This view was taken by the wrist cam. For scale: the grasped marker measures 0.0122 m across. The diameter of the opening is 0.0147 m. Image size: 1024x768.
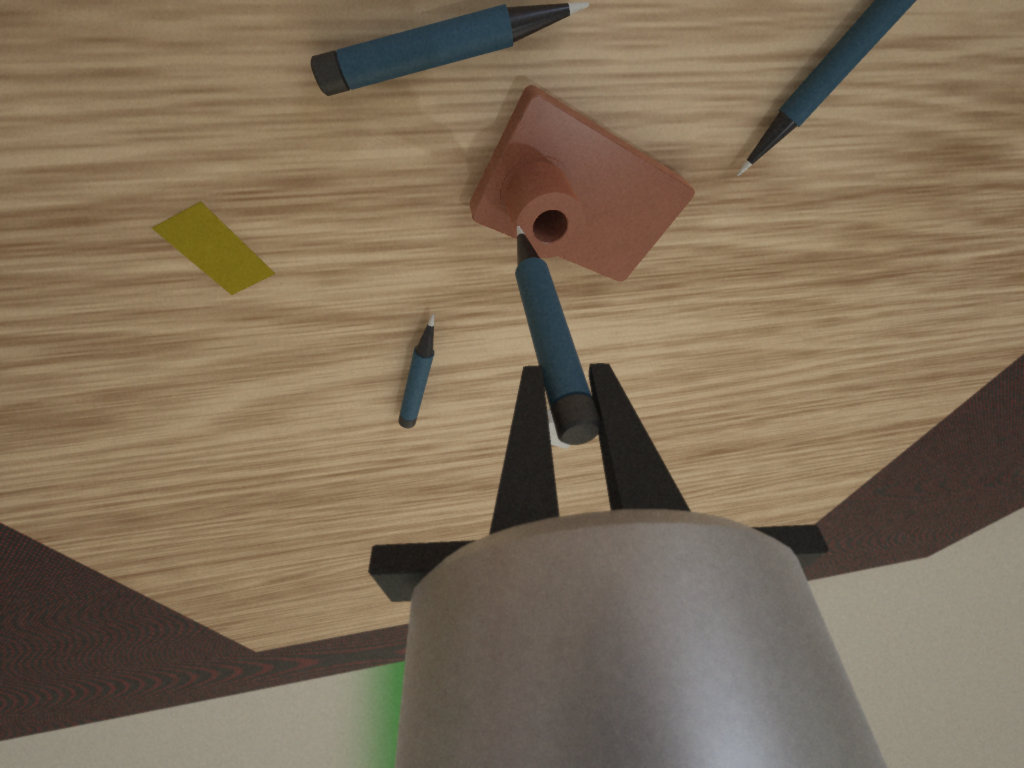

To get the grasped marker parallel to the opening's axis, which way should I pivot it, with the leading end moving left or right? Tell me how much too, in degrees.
1° left
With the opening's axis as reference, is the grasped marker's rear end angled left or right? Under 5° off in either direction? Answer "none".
none
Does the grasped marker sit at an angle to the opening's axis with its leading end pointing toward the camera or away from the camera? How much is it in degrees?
1° toward
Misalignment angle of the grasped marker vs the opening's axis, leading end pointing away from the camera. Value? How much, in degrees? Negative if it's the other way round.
-1
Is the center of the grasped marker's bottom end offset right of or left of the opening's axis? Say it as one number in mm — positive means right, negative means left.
-12
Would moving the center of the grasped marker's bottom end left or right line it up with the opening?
right
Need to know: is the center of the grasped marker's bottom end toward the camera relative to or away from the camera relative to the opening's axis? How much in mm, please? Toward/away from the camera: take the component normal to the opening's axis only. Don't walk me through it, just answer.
7 mm toward
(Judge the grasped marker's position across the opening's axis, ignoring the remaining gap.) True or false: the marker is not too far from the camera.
True
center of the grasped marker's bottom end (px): (518, 227)
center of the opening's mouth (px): (550, 227)
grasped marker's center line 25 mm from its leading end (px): (529, 265)
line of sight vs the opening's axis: 34°
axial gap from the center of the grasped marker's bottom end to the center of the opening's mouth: 1 mm
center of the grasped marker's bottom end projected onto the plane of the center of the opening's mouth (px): (517, 225)
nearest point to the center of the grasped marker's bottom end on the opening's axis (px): (551, 228)
